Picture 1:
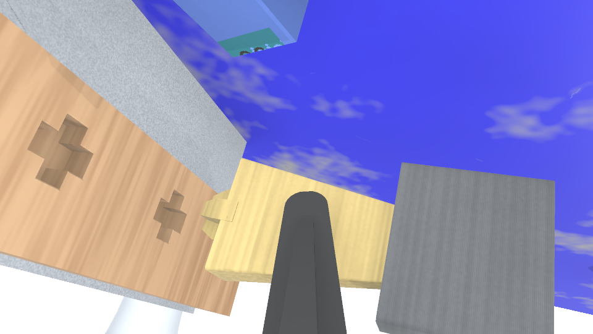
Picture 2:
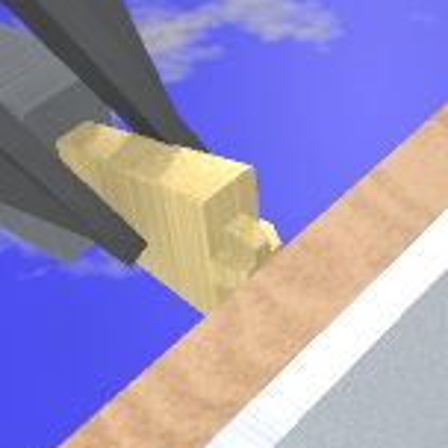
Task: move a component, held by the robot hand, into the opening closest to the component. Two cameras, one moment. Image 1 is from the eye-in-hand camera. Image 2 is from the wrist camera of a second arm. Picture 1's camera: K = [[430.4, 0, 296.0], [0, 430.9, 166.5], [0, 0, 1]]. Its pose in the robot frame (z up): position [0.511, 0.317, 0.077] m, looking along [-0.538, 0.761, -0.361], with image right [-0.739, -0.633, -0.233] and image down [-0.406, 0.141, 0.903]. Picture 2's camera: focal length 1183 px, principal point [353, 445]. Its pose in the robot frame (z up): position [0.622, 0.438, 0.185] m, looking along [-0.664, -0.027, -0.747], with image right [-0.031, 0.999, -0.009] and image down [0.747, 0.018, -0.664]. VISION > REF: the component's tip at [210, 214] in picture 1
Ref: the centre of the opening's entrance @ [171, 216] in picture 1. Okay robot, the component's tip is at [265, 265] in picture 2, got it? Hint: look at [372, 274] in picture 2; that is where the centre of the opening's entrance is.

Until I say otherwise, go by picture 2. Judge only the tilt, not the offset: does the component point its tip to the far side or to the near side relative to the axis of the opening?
Near side
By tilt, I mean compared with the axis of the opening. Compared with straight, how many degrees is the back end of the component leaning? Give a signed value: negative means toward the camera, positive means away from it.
+2°
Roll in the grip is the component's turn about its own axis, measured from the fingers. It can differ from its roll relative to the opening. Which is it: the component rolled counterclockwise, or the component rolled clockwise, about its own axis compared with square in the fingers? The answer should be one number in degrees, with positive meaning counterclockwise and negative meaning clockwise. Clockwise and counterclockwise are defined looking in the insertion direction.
24
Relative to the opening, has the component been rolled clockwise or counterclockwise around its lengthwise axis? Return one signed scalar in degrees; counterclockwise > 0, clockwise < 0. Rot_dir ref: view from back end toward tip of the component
-2
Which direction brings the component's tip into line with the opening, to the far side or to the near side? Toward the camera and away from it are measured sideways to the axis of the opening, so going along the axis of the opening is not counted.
Far side
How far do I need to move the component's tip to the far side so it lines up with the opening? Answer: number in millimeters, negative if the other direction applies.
5
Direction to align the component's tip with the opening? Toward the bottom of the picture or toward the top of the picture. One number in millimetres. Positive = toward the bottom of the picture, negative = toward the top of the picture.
-6
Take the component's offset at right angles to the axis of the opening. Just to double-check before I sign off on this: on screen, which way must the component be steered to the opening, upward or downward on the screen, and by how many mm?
Upward, 6 mm
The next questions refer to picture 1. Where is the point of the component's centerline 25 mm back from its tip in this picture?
[302, 231]
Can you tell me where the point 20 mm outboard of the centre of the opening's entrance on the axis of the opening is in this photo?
[233, 226]
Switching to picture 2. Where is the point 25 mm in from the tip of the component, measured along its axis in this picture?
[161, 211]
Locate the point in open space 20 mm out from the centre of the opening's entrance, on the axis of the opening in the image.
[278, 234]
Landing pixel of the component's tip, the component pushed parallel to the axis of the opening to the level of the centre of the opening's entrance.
[345, 301]
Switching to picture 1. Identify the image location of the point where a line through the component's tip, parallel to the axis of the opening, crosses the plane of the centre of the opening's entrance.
[156, 206]
